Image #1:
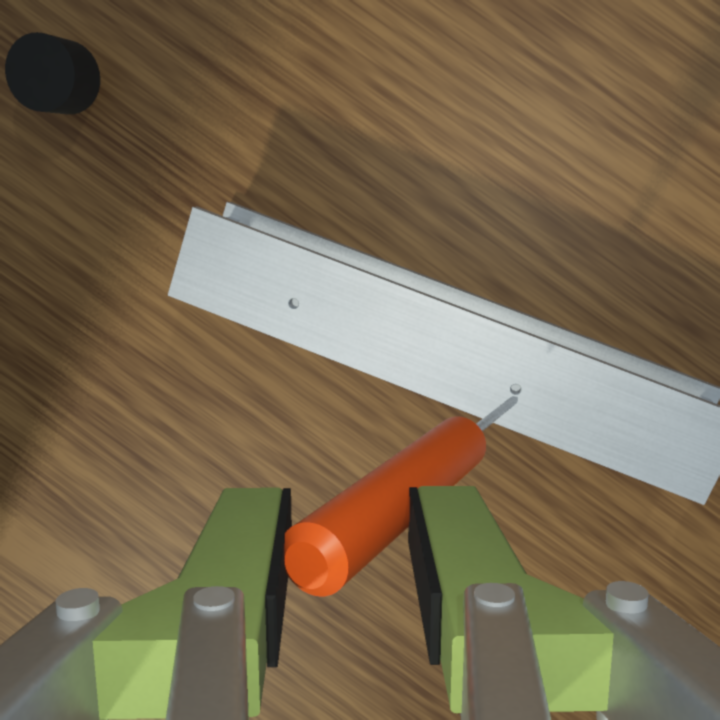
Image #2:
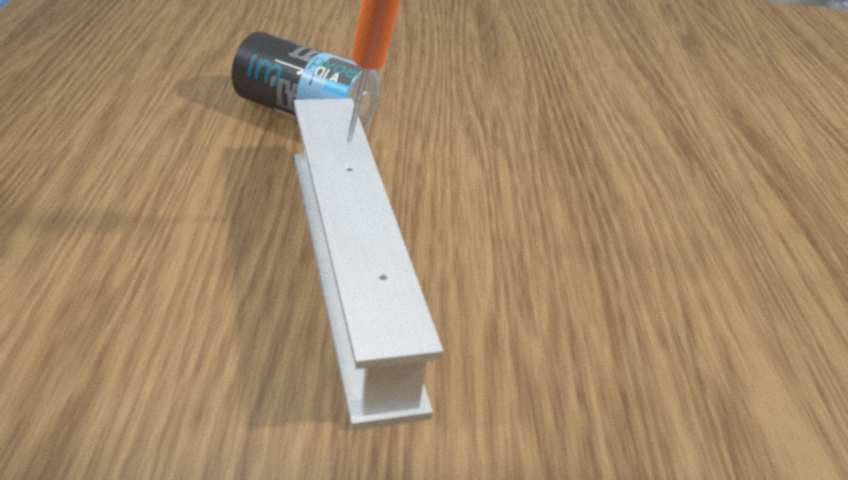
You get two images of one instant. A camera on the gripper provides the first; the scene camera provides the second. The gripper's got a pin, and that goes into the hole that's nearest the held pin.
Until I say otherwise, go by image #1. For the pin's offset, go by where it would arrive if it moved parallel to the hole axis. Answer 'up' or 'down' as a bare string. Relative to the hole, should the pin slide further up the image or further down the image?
down
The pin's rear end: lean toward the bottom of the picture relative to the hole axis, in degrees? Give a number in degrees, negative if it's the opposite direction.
-1
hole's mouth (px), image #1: [515, 389]
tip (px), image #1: [517, 397]
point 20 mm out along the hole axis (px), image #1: [515, 412]
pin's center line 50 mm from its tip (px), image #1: [440, 458]
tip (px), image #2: [348, 144]
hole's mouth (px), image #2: [349, 169]
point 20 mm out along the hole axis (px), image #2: [351, 120]
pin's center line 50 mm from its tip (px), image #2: [374, 31]
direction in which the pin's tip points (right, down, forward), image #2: [-0.24, 0.59, 0.77]
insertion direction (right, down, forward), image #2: [-0.10, 0.78, 0.61]
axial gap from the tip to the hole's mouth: 10 mm
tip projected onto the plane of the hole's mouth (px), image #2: [347, 169]
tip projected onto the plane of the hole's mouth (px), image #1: [517, 386]
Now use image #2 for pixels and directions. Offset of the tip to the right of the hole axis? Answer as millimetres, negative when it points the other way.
-1
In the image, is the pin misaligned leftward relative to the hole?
Yes
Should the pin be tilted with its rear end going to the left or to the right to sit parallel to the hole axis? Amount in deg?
left, 7°
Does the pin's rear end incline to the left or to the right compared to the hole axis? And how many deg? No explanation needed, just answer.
right, 7°
